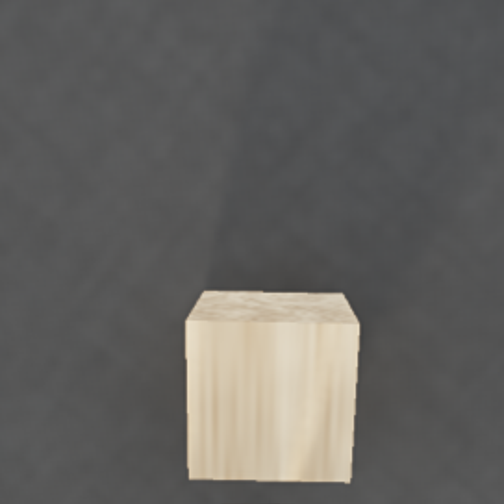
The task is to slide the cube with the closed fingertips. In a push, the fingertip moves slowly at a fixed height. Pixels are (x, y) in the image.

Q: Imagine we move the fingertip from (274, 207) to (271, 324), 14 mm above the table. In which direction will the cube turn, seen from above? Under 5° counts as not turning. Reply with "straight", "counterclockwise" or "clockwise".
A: straight

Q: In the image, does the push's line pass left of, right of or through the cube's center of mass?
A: Through it

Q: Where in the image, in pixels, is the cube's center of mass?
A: (271, 379)

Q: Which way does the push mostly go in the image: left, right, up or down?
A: down
